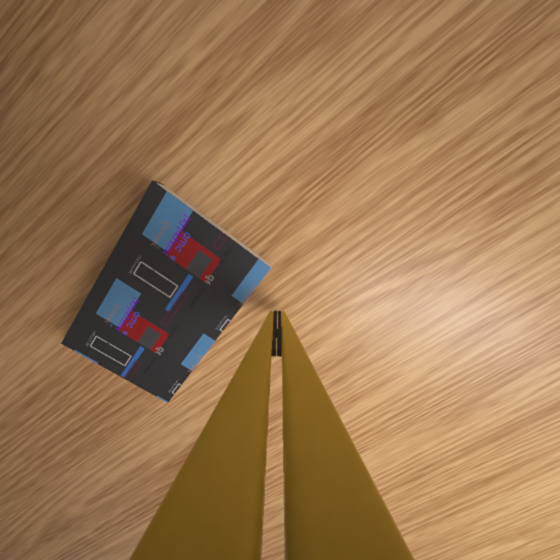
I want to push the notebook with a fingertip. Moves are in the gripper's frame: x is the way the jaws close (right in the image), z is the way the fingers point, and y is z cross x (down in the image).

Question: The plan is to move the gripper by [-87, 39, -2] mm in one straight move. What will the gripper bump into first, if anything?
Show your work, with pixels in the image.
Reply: Path of the gripper's tip: [277, 313] to [158, 360]
Height above the table: 7 mm to 7 mm
After 36 mm, a finger hits the notebook at [221, 332].
Answer: The notebook
